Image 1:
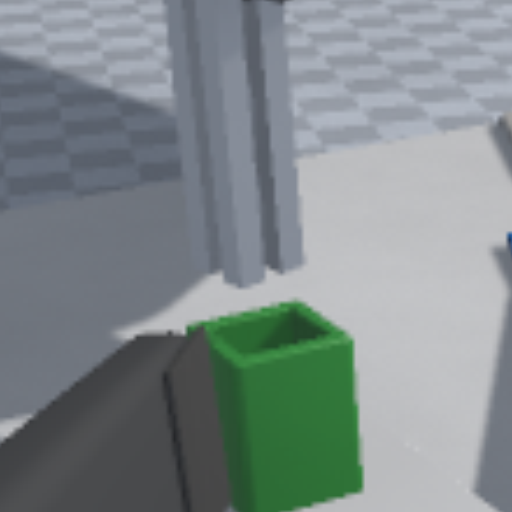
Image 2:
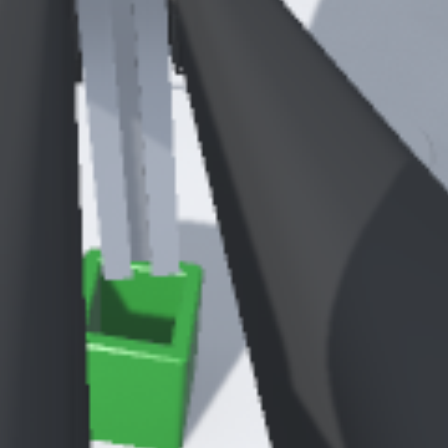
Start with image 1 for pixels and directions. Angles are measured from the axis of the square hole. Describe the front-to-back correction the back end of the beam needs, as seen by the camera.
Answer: Leaning away from the camera
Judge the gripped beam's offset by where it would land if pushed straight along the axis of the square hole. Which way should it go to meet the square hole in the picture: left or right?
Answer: Right
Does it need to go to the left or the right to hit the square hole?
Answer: right
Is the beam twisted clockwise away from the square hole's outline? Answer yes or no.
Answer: No
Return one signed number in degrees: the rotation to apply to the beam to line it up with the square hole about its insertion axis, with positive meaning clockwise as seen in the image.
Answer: 13.9
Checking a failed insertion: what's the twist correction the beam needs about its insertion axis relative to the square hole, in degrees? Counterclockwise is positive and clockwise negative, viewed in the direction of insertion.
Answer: -13.9°
